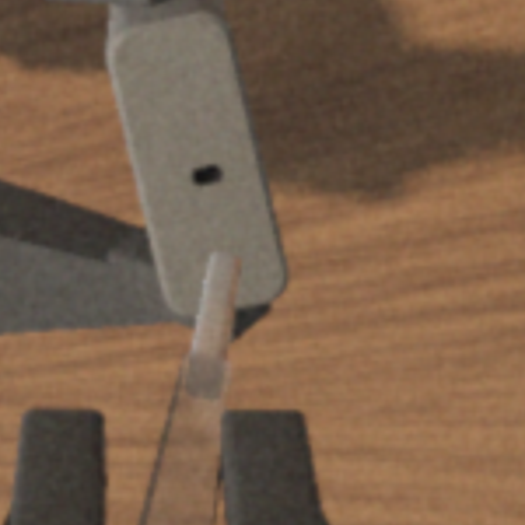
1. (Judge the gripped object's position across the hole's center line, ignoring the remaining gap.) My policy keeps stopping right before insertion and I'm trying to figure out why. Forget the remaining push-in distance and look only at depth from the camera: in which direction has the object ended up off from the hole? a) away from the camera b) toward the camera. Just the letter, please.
a

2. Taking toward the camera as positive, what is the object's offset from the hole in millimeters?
-5.4 mm

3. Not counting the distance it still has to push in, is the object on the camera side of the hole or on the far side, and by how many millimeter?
On the far side, 5.4 mm.

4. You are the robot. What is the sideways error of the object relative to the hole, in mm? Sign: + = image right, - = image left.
+0.8 mm

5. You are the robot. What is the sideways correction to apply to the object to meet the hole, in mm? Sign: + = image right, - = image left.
-0.8 mm

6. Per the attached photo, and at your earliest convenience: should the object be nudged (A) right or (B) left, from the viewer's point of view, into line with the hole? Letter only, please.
B

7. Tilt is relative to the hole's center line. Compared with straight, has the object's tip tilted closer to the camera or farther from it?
Closer to the camera.

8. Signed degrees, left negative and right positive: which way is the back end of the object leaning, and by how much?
-14°
